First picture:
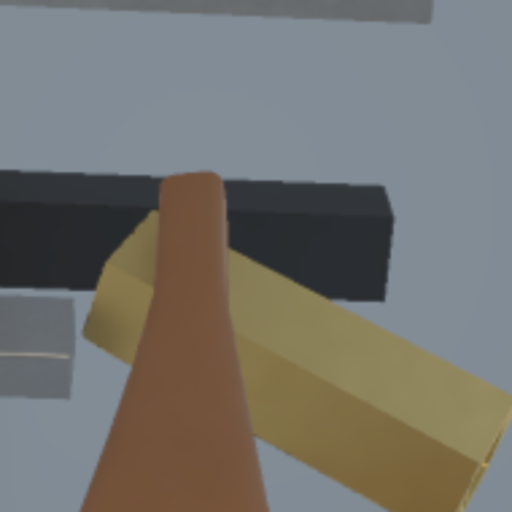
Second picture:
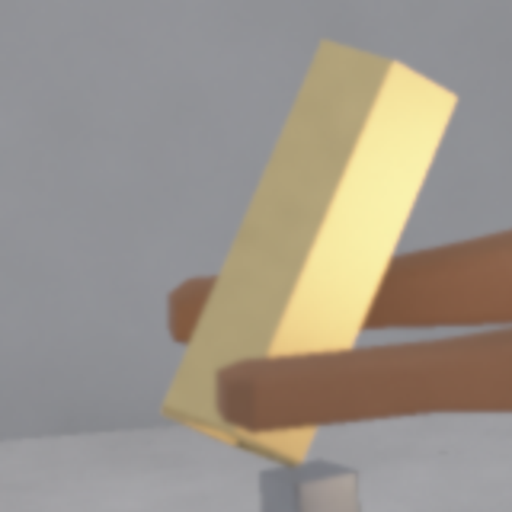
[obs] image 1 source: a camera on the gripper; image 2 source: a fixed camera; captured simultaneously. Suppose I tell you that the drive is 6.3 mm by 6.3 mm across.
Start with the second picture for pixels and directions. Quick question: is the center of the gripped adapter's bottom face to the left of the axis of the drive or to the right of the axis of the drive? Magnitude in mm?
left, 6.5 mm
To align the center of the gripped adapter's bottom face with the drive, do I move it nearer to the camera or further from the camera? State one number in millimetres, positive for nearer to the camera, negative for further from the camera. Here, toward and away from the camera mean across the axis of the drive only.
-3.8
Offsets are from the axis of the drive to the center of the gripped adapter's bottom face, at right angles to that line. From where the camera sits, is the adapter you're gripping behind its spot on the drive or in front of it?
In front
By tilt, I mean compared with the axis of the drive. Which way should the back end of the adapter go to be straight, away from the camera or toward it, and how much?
Toward the camera, 18.0 degrees.
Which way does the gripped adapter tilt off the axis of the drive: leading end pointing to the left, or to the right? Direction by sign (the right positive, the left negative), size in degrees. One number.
-25.6
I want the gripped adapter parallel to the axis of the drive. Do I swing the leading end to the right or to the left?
right
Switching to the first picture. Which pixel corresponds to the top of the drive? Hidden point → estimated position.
(72, 348)
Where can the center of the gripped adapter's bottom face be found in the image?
(126, 281)
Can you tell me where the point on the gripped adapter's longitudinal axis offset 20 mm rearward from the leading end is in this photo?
(327, 389)
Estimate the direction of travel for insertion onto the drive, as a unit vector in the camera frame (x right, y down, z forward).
[-1.00, -0.04, -0.02]
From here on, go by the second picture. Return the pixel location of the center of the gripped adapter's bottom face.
(229, 439)
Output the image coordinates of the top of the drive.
(308, 471)
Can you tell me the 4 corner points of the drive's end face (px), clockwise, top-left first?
(256, 471), (320, 458), (360, 471), (296, 485)
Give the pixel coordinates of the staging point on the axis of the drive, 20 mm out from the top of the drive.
(297, 242)
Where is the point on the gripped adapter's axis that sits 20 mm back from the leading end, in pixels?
(322, 222)
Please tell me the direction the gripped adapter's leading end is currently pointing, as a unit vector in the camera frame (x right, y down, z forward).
[-0.36, 0.91, -0.21]
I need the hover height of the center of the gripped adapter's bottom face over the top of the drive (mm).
4.2 mm
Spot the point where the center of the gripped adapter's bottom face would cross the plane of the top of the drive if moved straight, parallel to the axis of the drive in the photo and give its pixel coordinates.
(231, 487)
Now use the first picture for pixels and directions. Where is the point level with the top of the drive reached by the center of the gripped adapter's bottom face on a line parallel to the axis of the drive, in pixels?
(79, 279)
